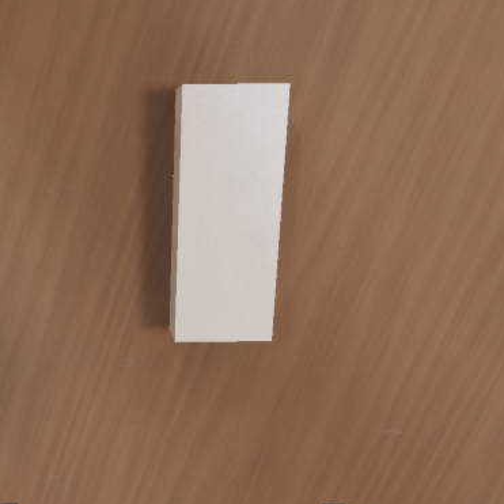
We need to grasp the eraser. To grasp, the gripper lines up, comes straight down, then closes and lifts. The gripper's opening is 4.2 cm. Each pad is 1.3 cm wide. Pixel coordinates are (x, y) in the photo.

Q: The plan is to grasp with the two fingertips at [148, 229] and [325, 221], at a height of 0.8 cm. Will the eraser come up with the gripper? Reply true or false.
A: true
